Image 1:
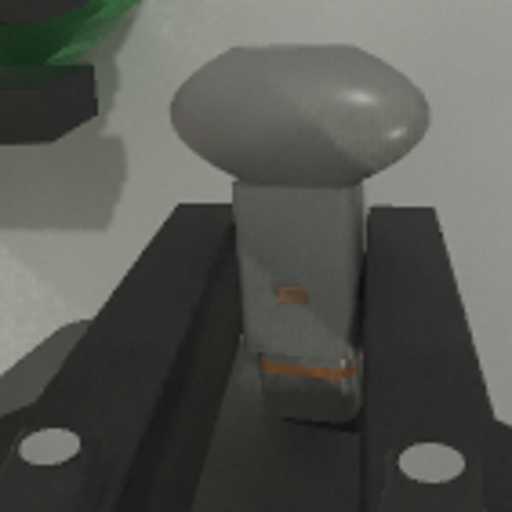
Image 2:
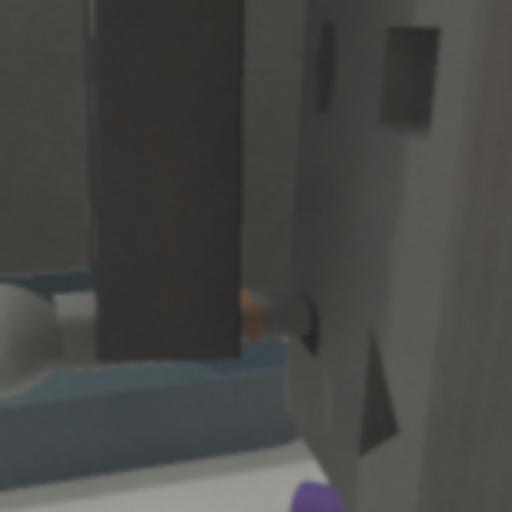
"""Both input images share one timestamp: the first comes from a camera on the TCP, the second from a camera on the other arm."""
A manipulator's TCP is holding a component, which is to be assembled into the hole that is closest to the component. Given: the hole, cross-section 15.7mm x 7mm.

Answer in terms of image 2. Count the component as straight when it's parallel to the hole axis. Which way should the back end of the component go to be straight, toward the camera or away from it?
Away from the camera, by 2°.
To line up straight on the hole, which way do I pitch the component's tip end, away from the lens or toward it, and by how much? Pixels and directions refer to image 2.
Toward the lens, 2°
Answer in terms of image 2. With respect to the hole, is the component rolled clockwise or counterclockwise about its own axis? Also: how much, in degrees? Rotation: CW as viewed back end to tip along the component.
2° counterclockwise
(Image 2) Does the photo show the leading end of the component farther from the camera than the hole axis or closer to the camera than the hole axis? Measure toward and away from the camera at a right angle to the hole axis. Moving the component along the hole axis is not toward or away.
closer
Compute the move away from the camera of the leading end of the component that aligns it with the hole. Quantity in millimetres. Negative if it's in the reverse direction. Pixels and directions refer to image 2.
3
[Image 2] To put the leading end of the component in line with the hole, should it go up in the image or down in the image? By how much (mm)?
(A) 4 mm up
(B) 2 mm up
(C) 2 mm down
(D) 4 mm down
C
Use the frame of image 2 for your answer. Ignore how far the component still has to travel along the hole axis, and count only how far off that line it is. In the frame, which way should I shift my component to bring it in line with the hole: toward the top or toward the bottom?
bottom
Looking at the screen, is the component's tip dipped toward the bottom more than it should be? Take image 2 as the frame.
No
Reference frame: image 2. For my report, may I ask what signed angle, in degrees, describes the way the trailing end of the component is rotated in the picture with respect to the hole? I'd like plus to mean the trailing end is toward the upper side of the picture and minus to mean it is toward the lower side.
-4°
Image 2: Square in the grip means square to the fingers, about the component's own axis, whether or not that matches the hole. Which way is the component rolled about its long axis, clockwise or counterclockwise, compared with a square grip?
clockwise
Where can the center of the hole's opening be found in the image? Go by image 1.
(332, 415)
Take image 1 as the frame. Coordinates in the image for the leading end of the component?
(310, 411)
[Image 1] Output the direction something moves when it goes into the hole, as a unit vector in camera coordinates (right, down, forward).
[-0.02, 0.95, 0.31]
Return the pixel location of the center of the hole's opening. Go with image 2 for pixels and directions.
(307, 323)
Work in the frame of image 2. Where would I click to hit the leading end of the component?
(298, 309)
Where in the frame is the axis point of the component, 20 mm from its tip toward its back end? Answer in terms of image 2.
(155, 323)
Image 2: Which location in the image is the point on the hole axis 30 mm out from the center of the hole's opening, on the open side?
(96, 327)
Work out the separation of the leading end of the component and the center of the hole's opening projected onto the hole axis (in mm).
2
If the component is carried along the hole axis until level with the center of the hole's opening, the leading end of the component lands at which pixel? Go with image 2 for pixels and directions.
(312, 309)
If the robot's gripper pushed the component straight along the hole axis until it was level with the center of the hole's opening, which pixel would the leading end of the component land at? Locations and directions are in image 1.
(310, 422)
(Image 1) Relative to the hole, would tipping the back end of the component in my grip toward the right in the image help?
Yes
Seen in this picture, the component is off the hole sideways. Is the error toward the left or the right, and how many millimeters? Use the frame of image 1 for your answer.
Toward the left, 3 mm
